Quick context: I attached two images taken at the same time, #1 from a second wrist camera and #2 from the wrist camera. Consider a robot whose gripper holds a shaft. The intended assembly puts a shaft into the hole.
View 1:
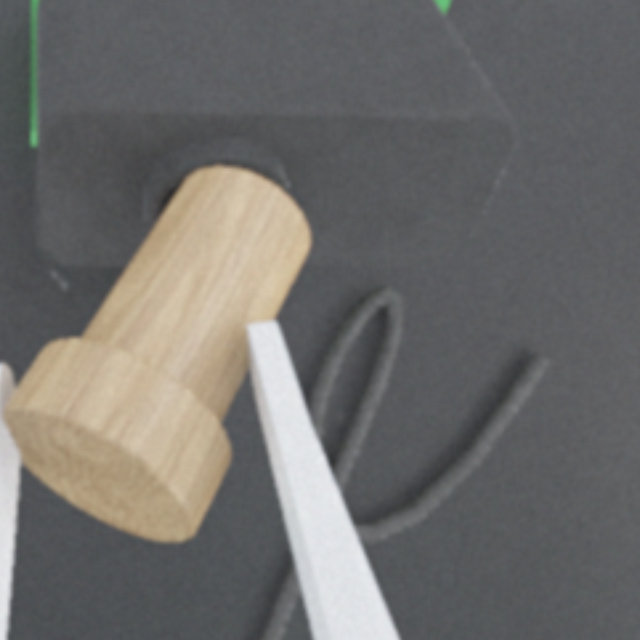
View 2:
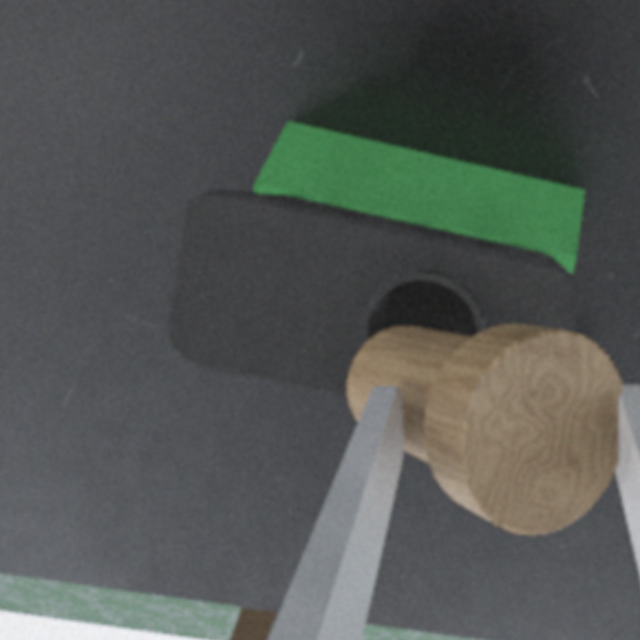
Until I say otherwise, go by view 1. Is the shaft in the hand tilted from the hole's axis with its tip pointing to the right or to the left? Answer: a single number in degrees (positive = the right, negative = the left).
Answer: 34
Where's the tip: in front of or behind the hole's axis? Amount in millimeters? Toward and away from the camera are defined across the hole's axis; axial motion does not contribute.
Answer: 8.9 mm in front
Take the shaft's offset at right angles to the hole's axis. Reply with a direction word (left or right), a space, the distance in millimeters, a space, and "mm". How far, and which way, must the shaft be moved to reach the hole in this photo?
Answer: left 5.5 mm
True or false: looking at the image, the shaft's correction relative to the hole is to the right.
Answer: False
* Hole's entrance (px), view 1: (220, 217)
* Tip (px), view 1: (247, 213)
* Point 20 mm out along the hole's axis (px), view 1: (236, 290)
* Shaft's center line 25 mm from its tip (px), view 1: (190, 311)
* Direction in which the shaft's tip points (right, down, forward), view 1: [0.46, -0.69, 0.56]
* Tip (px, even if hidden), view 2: (398, 382)
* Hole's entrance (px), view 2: (422, 335)
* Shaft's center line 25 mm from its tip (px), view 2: (452, 399)
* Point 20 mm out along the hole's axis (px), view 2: (411, 351)
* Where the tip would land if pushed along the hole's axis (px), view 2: (404, 373)
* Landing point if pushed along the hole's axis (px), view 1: (239, 180)
